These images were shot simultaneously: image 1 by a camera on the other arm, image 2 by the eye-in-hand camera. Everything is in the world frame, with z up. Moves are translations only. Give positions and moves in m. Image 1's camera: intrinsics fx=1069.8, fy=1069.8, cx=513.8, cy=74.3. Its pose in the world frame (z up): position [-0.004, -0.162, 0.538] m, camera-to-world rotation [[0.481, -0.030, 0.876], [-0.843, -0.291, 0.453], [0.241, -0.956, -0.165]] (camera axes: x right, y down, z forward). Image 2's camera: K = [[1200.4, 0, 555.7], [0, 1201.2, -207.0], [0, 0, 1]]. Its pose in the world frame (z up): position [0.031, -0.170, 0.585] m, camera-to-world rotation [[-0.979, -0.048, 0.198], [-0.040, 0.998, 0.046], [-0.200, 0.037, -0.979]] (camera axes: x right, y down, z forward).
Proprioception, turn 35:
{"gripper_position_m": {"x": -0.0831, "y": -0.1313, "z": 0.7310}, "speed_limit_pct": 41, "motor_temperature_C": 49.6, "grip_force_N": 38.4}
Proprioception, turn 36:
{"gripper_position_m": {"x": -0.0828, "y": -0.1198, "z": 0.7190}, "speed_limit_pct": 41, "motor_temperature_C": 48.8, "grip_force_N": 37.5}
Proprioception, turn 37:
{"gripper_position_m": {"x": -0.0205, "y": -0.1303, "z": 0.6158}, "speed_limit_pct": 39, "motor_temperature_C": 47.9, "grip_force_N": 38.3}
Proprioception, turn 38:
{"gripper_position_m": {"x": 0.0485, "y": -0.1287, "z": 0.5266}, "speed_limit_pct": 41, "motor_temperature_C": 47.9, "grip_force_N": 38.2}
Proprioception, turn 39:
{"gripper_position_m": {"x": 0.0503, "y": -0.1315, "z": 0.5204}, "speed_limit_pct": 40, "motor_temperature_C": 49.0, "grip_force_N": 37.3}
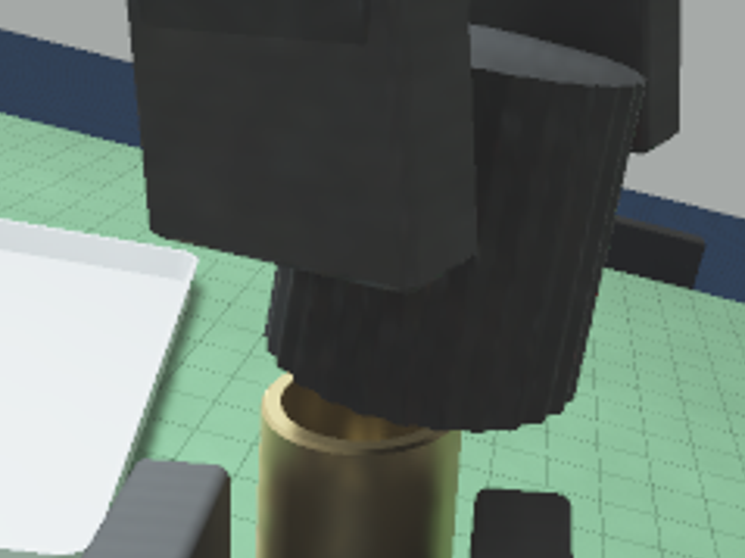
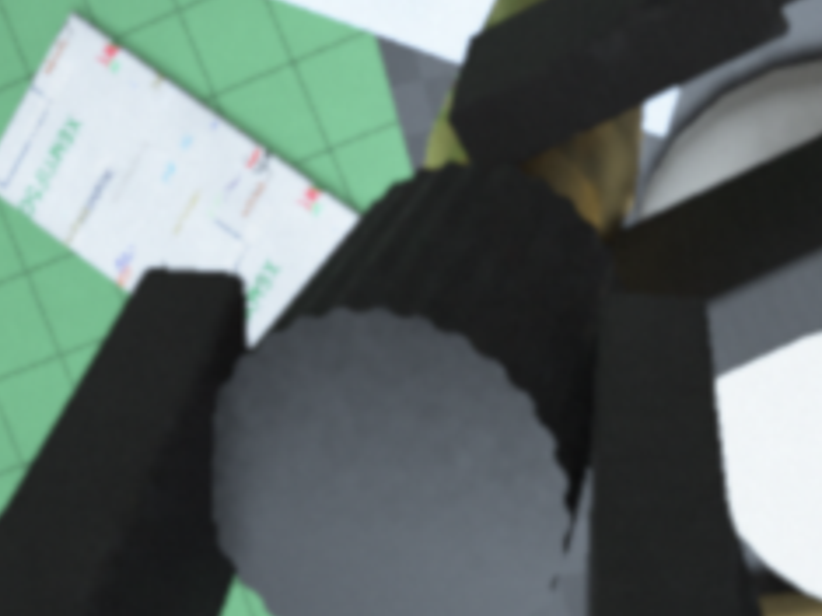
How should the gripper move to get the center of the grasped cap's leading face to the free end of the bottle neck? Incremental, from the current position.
{"x": 0.0006, "y": 0.0037, "z": -0.0051}

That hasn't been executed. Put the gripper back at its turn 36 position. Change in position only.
{"x": -0.1331, "y": 0.0117, "z": 0.1986}

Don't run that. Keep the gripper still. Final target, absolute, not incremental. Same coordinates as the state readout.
{"x": 0.0503, "y": -0.1315, "z": 0.5204}

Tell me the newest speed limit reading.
40%
